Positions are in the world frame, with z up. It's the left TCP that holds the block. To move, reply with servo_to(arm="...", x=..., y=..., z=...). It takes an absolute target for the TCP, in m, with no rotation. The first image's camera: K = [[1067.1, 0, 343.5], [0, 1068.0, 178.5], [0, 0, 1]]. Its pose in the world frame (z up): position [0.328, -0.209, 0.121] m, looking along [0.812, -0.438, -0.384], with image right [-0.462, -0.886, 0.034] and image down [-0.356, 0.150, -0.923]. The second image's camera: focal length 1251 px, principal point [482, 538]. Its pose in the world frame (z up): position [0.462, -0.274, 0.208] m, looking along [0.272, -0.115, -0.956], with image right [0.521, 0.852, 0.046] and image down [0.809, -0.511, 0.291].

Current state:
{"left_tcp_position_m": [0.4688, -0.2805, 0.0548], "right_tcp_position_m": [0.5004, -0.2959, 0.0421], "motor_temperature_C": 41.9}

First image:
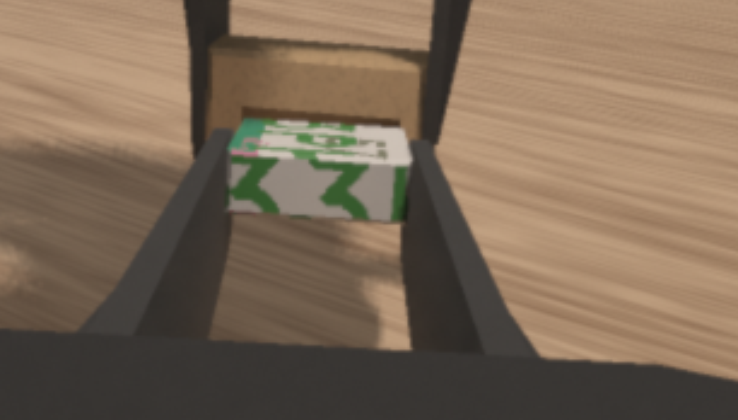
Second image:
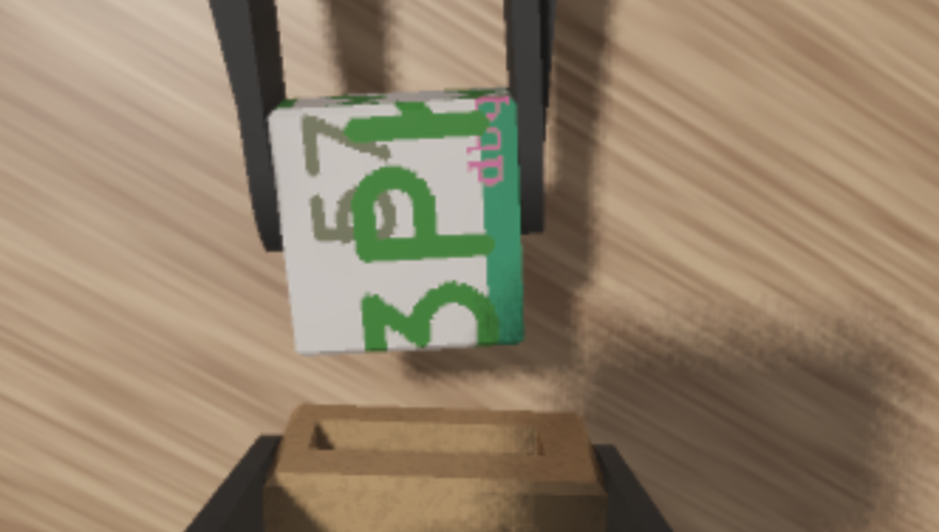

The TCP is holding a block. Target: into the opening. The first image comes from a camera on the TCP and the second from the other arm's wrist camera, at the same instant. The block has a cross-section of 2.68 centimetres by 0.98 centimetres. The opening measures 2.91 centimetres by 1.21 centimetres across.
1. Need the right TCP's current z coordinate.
0.0421
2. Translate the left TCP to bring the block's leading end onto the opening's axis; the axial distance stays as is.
servo_to(arm="left", x=0.4698, y=-0.2786, z=0.0522)
